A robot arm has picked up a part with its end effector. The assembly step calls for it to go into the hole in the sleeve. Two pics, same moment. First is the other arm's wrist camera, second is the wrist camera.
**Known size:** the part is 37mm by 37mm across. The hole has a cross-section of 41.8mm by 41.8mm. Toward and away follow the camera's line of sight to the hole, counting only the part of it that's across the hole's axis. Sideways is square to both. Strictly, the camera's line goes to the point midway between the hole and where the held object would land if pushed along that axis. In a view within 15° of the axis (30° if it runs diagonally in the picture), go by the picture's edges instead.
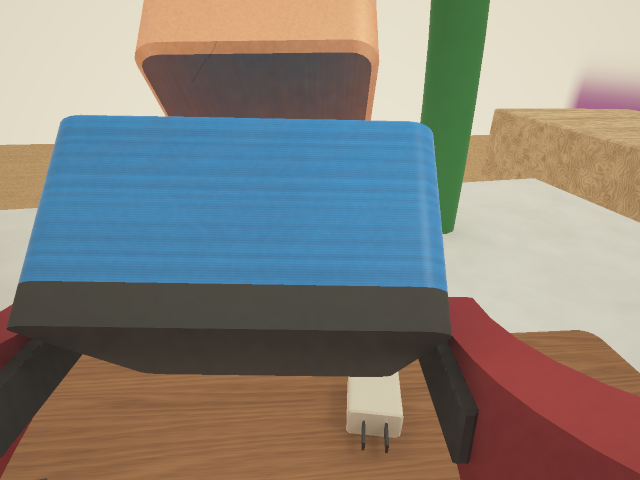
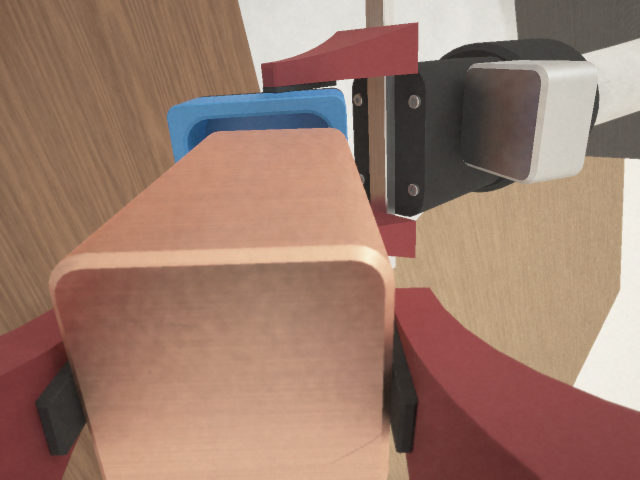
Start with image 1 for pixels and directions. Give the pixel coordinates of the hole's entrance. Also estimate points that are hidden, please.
(263, 202)
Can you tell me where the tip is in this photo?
(268, 122)
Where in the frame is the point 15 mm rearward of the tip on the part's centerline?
(271, 54)
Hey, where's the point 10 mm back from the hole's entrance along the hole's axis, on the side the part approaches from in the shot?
(266, 155)
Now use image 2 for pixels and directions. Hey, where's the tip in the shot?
(279, 198)
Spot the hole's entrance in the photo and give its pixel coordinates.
(264, 188)
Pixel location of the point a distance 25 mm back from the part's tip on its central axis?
(271, 232)
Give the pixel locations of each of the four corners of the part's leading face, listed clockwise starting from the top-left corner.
(207, 135), (342, 131), (344, 254), (222, 258)
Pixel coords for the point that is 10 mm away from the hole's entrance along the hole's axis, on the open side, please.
(259, 198)
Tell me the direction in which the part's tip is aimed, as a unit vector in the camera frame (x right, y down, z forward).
[-0.01, -0.38, 0.92]
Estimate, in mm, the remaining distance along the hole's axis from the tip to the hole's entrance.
13.1 mm
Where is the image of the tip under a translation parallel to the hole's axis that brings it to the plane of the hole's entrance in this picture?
(284, 185)
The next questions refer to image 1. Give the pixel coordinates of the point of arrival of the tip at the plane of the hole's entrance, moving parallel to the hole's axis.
(264, 186)
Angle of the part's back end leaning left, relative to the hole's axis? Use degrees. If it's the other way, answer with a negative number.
1
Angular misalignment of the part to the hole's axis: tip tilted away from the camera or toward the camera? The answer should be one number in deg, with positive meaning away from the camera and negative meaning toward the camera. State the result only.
2
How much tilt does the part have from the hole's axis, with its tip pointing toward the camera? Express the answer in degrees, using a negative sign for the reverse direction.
-2
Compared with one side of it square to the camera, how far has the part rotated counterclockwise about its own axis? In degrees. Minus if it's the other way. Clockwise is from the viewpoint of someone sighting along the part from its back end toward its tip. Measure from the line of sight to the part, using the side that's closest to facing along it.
-8
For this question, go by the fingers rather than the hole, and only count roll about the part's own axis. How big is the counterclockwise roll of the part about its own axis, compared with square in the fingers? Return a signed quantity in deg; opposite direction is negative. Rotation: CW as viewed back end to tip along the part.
2
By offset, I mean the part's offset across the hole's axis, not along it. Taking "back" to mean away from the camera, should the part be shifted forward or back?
back
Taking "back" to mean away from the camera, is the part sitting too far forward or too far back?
too far forward
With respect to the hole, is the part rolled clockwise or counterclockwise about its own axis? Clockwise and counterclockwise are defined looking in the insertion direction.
Clockwise
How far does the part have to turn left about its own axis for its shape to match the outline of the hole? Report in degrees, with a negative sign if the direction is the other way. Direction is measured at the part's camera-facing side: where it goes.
-2
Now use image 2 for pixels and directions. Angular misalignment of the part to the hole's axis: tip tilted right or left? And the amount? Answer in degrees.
2° left
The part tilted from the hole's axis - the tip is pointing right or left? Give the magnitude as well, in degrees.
2° left
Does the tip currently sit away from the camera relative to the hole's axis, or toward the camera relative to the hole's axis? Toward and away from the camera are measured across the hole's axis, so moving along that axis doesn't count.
Toward
